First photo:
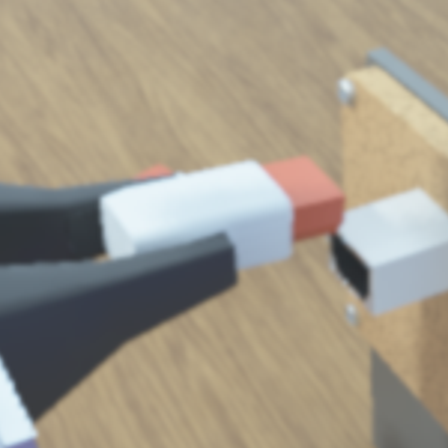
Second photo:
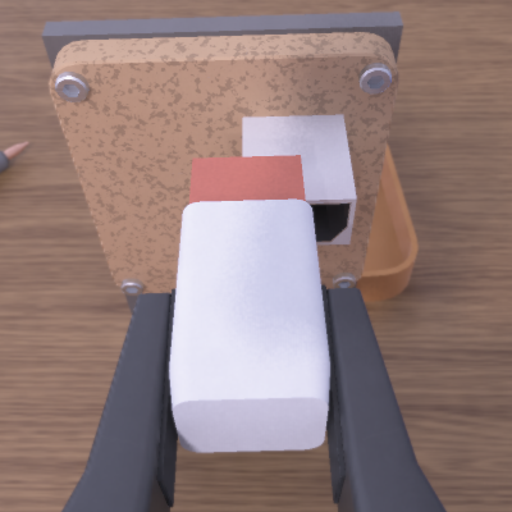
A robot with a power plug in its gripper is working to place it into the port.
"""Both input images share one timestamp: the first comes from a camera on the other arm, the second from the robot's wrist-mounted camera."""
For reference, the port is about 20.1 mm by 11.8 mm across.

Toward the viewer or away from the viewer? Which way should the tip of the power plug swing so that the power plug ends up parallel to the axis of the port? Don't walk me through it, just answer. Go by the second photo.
Toward
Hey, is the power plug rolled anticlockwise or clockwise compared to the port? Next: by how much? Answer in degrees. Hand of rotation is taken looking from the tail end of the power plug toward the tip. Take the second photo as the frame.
0°
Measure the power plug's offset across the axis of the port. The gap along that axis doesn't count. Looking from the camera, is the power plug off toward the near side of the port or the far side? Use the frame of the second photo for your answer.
Near side
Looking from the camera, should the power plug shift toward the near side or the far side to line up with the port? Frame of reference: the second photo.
Far side
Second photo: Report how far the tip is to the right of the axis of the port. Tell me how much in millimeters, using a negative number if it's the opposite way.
-9.6
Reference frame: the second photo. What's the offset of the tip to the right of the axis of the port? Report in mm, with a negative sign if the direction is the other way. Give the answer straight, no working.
-9.6
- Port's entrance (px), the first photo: [349, 266]
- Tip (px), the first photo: [325, 196]
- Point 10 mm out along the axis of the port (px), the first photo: [312, 279]
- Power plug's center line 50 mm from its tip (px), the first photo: [122, 244]
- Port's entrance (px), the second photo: [298, 224]
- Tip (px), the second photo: [247, 179]
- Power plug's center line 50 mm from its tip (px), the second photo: [251, 422]
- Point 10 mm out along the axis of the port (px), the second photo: [301, 262]
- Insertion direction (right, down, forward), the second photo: [-0.02, -0.78, 0.62]
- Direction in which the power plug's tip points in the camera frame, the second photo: [-0.02, -0.73, 0.68]
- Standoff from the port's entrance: 0.6 mm
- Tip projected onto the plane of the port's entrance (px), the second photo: [247, 177]
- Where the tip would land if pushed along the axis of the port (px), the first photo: [327, 196]
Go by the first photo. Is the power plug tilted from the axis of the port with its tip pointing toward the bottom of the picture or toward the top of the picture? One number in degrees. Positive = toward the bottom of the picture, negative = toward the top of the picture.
3
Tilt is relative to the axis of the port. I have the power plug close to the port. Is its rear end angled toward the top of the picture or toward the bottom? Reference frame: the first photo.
Top
